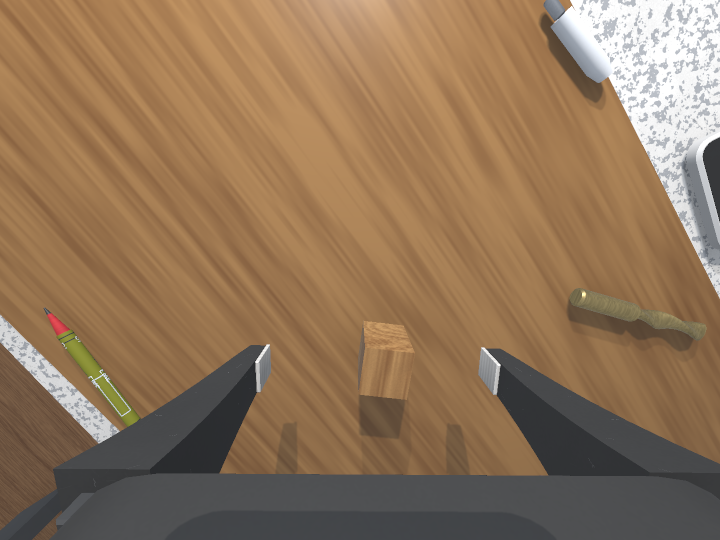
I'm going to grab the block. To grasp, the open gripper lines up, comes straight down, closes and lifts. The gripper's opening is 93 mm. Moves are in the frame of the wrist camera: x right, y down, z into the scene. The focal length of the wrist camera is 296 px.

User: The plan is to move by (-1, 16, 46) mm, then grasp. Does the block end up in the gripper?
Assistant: Yes

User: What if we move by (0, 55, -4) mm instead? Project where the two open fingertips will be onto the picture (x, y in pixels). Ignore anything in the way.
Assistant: (268, 487) and (482, 488)
